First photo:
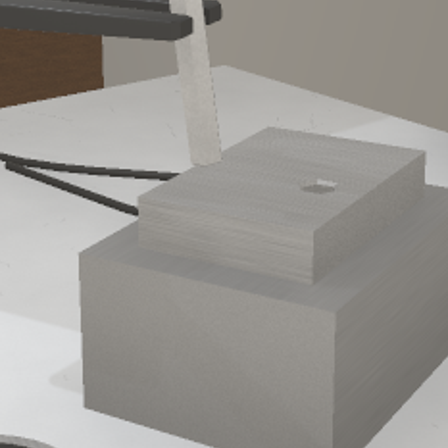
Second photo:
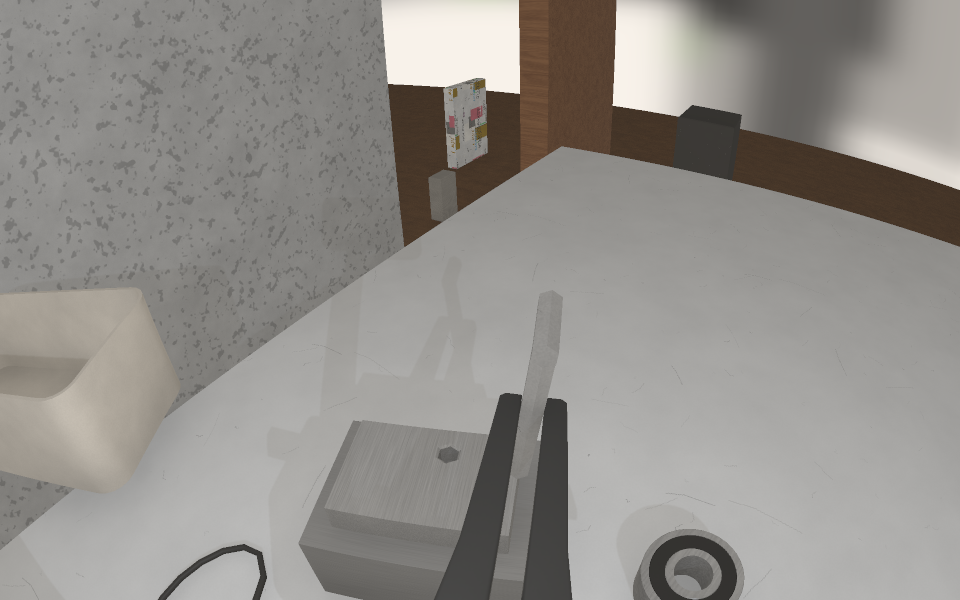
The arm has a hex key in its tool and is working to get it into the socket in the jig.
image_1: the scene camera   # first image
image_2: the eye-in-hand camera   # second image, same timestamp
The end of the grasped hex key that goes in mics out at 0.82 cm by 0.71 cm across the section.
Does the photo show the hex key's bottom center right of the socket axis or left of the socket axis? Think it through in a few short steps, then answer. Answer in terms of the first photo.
Bottom at (206, 160), socket at (318, 186)
Gap along the axis ≈ 12.7 mm
Pushed straight in, it lands at (207, 211)
Its miss has a component of 111.6 px left
Scale that way ≈ 4.15 px/mm
Offset = 111.6 / 4.15 = 26.9 mm
Answer: Left

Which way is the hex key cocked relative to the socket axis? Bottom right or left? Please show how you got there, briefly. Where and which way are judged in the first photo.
Bottom at (206, 160)
30 mm back along its center line: (190, 38)
If it were straight, that would be at (205, 34)
The difference has a component of 14.5 px left
At about 4.42 px/mm, that's 14.5 / 4.42 = 3.3 mm
Its back end leans asin(3.3 / 30) = 6° that way, so its bottom points right
Answer: Right

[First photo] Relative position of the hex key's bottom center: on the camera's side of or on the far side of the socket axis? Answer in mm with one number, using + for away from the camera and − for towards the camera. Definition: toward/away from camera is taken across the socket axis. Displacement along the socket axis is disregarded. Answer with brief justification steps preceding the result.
The first photo: bottom at (206, 160), socket at (318, 186)
The second photo: bottom at (518, 470), socket at (448, 453)
Let g be the gap along the axis, d the offset away from the first photo's camera, and s the offset to the right in the first photo
s ≈ -26.9 mm
In the first photo it looks 5.4 mm out along the axis: 0.94 g + 0.33 d + 0.01 s = 5.4
In the second photo it looks 23.7 mm across the axis (right is positive): -0.98 d - 0.19 s = 23.7
Solving: g = 12.7 mm, d = -19.0 mm
Answer: -19.0

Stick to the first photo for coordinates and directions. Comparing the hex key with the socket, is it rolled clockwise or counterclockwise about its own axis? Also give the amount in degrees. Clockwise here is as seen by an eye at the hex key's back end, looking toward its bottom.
0°

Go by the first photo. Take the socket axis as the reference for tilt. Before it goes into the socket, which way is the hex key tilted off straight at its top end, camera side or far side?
Camera side

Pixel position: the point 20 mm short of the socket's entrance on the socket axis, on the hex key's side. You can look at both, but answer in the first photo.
(320, 108)

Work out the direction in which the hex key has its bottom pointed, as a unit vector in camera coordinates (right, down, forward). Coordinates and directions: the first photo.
[0.14, 0.93, 0.35]

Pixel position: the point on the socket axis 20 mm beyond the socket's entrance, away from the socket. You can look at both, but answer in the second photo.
(444, 418)

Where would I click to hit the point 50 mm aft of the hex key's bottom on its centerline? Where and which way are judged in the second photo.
(540, 372)

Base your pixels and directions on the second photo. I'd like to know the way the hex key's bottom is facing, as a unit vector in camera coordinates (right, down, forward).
[-0.08, 0.79, 0.61]

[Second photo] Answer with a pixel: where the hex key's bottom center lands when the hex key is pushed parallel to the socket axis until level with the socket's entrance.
(517, 491)
